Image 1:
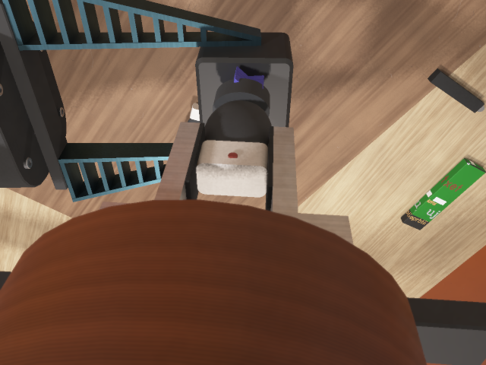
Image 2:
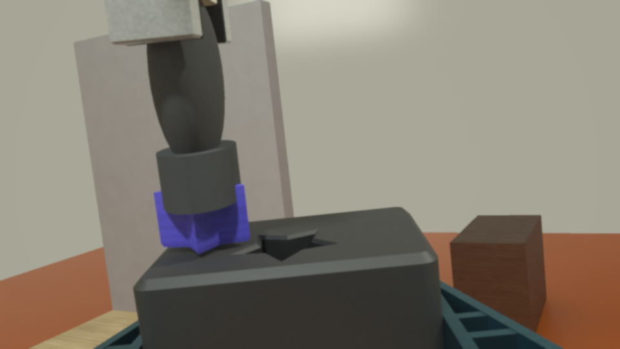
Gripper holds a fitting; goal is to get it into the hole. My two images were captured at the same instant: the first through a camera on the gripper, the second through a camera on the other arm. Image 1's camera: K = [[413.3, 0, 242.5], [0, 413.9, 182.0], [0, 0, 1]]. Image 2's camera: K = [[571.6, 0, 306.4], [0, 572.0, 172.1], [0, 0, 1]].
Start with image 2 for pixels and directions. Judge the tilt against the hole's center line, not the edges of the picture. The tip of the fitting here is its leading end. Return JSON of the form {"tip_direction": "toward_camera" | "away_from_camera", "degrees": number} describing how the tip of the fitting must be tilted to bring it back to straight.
{"tip_direction": "toward_camera", "degrees": 2}
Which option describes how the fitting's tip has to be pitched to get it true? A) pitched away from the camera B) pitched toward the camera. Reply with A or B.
B
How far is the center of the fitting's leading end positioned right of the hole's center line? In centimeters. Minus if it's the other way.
-1.44
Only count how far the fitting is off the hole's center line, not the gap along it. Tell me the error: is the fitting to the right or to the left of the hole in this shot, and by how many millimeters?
To the left, 14.4 millimeters
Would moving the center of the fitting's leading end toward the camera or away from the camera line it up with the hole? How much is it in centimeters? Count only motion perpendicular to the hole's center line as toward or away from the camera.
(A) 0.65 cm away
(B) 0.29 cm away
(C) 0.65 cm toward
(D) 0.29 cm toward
C
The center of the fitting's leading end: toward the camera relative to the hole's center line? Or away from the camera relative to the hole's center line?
Away
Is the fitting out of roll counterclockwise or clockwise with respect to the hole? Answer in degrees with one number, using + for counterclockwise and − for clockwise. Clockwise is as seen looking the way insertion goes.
-1
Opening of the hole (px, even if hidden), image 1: (234, 119)
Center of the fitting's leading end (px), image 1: (244, 86)
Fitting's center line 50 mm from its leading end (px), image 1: (233, 167)
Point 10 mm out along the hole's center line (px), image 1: (233, 133)
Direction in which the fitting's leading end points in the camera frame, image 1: [0.06, -0.64, 0.76]
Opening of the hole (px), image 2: (285, 243)
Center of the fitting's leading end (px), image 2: (209, 239)
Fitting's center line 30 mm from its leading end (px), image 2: (188, 85)
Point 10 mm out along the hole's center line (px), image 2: (279, 192)
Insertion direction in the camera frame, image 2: [0.11, 0.98, 0.16]
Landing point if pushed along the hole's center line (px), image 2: (209, 245)
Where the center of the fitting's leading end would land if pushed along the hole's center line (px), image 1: (244, 85)
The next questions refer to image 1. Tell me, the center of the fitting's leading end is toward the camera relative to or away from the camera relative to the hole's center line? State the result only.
Toward
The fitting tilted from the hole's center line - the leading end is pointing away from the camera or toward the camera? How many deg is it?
Toward, 1°
